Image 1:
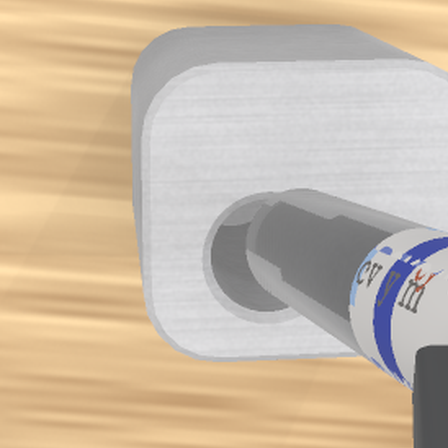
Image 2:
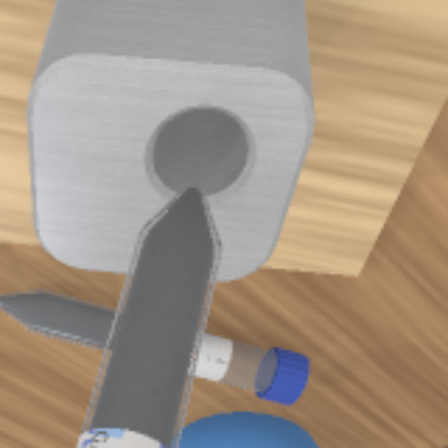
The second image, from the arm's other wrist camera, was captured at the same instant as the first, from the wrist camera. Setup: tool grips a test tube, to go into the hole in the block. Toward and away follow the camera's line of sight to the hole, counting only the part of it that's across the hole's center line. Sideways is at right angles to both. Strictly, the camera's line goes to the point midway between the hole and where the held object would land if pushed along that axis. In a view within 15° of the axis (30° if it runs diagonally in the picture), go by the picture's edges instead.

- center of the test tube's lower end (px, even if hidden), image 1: [273, 231]
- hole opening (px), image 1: [269, 258]
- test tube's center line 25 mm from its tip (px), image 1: [328, 258]
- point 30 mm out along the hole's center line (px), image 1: [305, 331]
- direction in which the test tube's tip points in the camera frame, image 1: [-0.21, 0.07, 0.98]
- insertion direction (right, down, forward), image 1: [-0.08, -0.07, 0.99]
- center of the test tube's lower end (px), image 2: [193, 190]
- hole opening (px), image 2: [199, 160]
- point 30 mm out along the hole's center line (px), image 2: [192, 280]
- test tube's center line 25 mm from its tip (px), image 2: [165, 300]
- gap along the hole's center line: 2.2 mm
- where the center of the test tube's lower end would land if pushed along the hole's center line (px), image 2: [194, 183]
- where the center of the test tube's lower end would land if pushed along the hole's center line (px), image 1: [270, 227]
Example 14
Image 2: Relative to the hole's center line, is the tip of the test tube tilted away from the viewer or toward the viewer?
toward
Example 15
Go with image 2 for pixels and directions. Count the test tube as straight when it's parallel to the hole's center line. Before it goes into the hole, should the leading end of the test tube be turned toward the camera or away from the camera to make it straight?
away
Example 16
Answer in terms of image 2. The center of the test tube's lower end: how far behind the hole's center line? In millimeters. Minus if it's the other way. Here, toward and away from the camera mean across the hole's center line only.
+4.5
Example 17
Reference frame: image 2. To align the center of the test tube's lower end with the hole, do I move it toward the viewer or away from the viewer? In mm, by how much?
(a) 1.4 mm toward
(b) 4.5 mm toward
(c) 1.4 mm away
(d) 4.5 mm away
b
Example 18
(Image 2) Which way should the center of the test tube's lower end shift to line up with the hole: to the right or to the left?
right
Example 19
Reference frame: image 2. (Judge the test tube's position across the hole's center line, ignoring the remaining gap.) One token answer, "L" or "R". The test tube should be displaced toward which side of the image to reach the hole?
R
